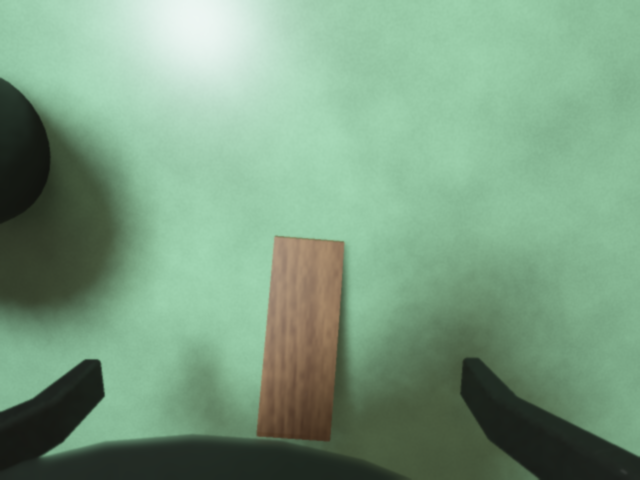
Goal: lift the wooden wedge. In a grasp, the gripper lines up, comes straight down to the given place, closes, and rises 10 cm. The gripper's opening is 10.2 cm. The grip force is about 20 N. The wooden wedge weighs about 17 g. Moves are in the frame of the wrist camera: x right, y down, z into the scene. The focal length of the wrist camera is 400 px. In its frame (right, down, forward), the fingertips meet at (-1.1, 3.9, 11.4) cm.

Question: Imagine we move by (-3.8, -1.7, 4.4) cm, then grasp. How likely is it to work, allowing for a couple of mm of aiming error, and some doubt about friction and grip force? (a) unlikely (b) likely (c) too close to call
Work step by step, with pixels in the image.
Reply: Open fingertips: (67, 298) and (325, 297)
Their height above the table: 0.4 cm
Way in: a finger hits the wooden wedge at (329, 319).
Answer: a
